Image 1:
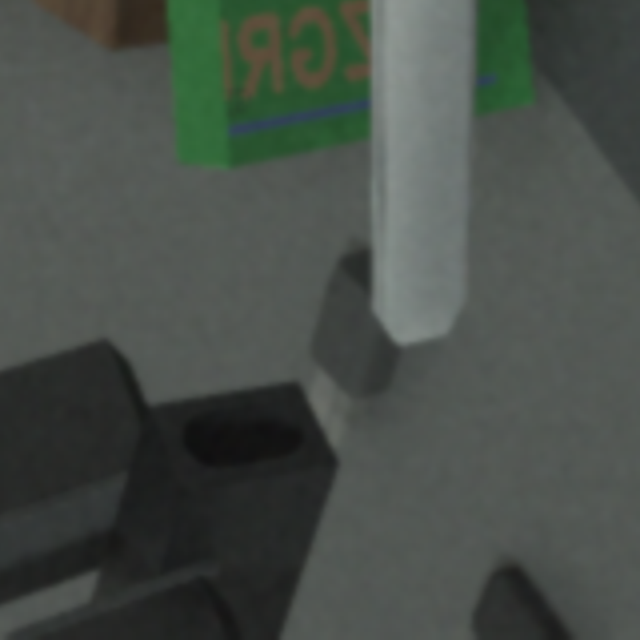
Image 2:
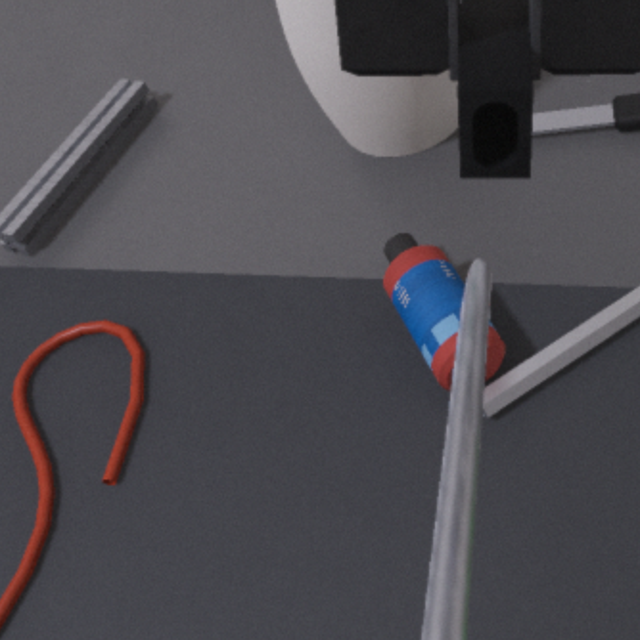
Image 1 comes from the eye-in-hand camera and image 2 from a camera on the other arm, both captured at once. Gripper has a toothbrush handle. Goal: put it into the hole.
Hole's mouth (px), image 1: [244, 434]
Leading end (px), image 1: [421, 331]
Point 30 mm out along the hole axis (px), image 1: [334, 151]
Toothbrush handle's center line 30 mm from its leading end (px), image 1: [423, 76]
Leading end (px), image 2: [477, 275]
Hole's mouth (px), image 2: [495, 136]
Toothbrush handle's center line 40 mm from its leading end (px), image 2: [452, 544]
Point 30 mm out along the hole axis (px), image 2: [496, 341]
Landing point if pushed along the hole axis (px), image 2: [478, 208]
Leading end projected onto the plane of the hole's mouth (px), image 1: [386, 430]
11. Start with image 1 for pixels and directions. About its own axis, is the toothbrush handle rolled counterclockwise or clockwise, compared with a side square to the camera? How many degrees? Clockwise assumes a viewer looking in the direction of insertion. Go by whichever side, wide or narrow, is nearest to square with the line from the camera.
Counterclockwise, 17°
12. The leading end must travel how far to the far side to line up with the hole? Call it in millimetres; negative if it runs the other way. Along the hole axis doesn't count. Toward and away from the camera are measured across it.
-6
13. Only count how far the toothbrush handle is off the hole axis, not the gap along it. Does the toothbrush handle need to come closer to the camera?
Yes.
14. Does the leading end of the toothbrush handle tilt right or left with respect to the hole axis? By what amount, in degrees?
Right, 13°
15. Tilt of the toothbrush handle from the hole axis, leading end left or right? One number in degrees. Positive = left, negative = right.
-13
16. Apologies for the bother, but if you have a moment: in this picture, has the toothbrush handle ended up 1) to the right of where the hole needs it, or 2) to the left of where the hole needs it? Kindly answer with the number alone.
1
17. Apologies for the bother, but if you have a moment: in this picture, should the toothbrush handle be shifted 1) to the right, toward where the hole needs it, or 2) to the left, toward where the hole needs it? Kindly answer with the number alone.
2
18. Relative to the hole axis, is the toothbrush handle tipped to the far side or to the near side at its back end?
Near side
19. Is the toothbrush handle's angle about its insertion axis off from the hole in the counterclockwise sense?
No.
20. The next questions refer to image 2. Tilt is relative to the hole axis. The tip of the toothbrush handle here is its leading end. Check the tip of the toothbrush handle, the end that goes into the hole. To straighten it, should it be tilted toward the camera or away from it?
Toward the camera
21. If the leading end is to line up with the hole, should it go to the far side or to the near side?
Near side
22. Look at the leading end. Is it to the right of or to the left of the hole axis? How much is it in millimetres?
Left, 2 mm
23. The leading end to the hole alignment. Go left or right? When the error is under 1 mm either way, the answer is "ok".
Right
